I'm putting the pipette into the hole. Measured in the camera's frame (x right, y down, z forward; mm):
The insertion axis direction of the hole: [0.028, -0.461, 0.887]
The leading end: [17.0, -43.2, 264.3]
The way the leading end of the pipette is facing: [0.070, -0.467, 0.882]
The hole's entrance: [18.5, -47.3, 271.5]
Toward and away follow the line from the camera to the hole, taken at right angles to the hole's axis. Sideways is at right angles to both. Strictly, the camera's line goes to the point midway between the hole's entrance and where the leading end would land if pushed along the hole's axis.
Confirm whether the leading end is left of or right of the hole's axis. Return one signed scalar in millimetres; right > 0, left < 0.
-1.3

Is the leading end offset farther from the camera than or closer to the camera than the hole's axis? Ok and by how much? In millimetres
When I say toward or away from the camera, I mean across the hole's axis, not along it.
farther, 0.2 mm

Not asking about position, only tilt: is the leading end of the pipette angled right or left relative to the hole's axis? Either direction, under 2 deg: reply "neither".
right
